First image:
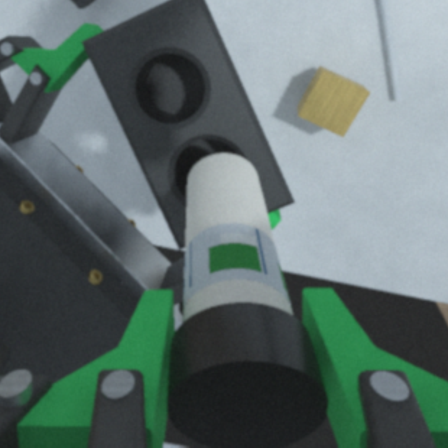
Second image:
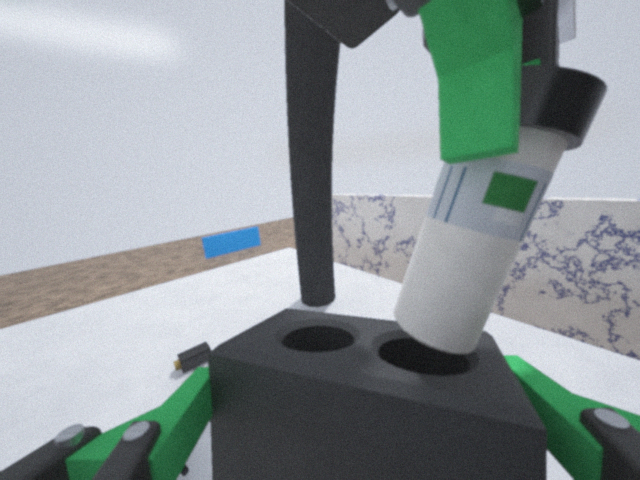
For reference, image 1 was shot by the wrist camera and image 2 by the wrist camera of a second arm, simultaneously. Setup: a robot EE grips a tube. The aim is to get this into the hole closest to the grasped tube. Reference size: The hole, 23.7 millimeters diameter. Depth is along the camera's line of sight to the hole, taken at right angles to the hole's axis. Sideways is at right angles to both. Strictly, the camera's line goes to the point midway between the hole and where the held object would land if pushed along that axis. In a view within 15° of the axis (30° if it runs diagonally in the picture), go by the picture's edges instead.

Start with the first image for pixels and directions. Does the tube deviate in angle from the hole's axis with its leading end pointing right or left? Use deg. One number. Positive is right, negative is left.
-1
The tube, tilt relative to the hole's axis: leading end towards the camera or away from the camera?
towards
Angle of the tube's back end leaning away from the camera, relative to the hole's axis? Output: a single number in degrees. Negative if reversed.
19
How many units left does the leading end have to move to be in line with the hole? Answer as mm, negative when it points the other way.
5
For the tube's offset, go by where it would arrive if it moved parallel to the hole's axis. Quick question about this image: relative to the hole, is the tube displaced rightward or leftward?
It's displaced rightward.
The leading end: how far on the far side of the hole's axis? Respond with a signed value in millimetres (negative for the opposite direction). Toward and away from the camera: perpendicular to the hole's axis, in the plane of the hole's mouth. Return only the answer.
1
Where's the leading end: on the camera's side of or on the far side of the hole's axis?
far side
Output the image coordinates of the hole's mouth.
(208, 174)
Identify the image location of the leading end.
(222, 181)
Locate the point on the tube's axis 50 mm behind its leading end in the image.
(239, 335)
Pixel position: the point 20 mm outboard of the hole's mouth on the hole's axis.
(208, 195)
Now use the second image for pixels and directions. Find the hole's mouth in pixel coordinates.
(421, 348)
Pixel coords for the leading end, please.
(430, 328)
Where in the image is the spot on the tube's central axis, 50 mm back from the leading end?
(500, 150)
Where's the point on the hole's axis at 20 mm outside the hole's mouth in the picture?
(420, 277)
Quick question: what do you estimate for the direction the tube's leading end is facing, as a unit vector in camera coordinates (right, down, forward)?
[-0.23, 0.94, 0.25]
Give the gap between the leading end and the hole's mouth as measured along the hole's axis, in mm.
5 mm
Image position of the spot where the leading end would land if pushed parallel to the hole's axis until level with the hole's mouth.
(431, 344)
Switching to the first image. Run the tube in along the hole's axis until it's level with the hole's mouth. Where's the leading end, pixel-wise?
(222, 177)
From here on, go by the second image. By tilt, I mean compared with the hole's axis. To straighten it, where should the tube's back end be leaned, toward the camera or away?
It should be leaned away from the camera.
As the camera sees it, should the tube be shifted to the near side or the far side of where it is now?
the near side
